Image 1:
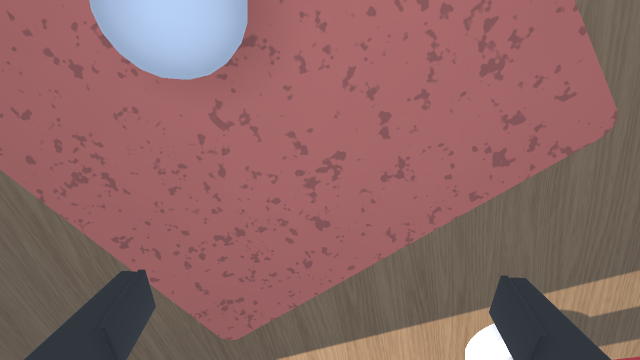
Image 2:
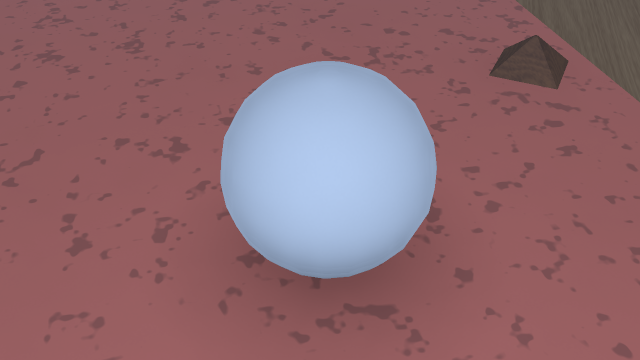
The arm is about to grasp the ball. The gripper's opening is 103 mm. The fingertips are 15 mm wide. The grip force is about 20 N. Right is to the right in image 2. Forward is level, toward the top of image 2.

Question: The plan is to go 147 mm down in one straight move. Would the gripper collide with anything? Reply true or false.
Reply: false
